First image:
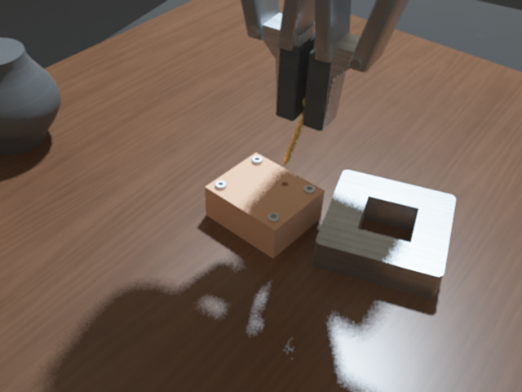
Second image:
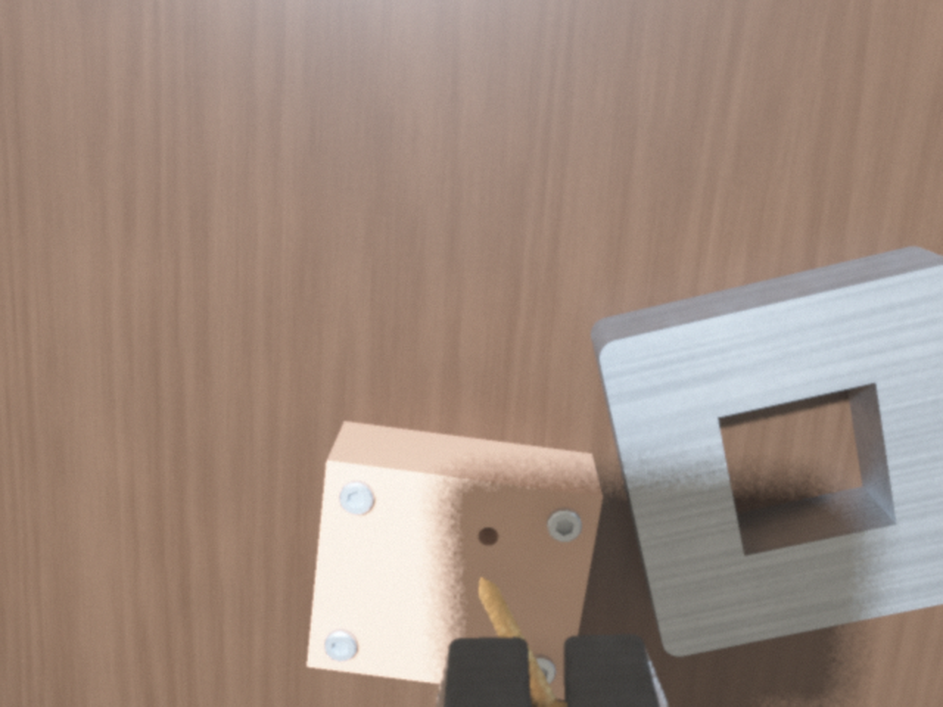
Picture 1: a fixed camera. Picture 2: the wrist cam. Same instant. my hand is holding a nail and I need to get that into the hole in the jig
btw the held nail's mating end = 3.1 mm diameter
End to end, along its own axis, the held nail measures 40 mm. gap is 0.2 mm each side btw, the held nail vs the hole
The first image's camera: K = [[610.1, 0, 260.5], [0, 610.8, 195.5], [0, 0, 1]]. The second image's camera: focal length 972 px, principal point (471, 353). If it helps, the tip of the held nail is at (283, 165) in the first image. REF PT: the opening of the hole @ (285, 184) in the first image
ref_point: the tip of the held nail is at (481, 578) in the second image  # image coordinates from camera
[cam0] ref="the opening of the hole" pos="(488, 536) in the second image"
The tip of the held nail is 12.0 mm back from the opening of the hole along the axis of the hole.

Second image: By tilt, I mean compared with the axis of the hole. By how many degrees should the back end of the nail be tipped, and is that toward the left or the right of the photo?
13.8°, toward the left.
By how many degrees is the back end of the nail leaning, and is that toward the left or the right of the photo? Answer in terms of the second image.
13.8°, toward the right.
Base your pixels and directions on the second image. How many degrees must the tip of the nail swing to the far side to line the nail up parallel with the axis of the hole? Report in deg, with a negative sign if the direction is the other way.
-2.6
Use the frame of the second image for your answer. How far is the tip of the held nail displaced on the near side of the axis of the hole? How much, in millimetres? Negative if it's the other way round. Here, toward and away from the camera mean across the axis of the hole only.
-1
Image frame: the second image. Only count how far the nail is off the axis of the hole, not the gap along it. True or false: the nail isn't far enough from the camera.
False
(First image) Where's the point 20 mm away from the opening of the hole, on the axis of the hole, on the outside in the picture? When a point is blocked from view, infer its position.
(287, 152)
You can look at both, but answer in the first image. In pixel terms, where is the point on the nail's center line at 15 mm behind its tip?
(292, 143)
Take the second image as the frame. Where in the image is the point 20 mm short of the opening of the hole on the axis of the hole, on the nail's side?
(487, 598)
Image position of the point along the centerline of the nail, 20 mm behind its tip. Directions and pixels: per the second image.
(515, 644)
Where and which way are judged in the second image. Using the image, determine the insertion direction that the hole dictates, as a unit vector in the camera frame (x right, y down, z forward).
[0.03, -0.27, 0.96]
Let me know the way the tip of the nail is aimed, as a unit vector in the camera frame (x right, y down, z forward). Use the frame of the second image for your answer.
[-0.22, -0.23, 0.95]
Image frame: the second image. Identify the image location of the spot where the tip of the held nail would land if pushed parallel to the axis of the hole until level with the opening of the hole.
(482, 542)
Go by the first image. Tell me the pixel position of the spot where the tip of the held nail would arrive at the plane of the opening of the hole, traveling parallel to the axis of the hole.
(282, 184)
